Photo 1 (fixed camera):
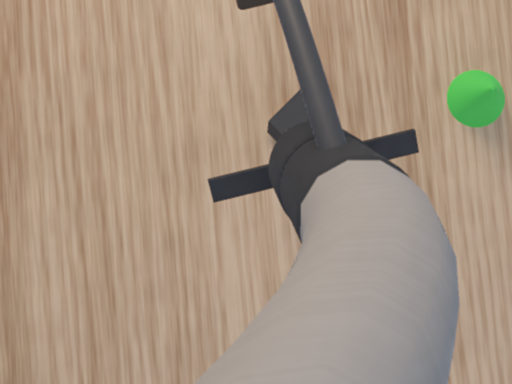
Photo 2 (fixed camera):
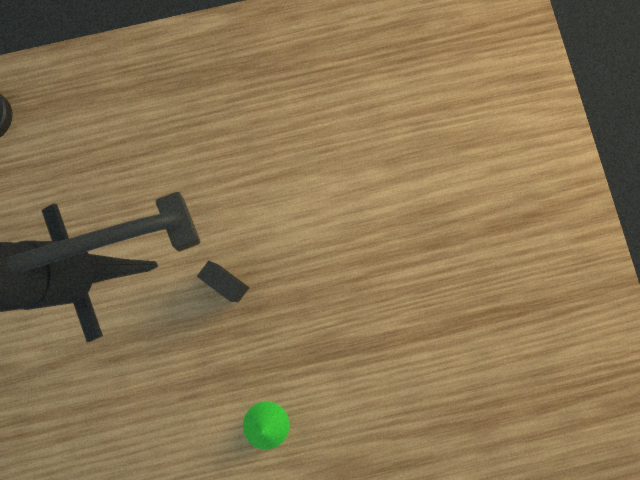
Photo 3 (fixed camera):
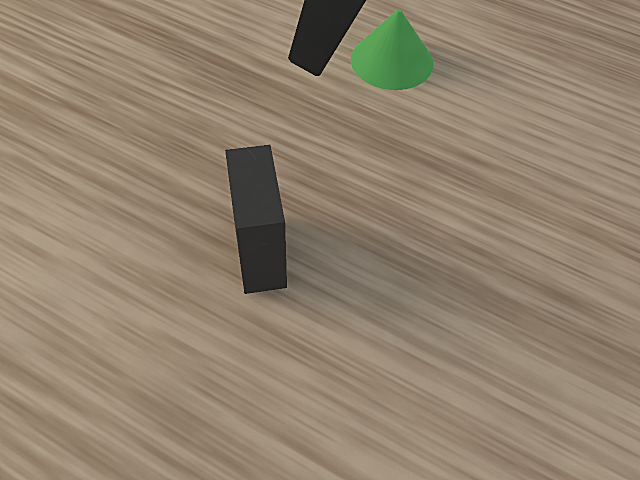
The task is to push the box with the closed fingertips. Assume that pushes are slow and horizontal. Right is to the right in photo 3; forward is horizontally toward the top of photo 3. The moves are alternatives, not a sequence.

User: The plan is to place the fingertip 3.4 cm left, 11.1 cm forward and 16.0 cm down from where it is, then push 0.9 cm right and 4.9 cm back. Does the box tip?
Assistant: No.

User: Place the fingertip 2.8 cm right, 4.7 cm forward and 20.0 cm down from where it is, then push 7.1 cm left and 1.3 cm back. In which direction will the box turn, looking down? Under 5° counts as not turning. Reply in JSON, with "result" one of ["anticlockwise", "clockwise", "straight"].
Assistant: {"result": "clockwise"}

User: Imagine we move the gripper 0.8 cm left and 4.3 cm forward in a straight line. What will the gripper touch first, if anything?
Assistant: Nothing

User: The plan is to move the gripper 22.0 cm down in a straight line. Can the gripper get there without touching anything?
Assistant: No.
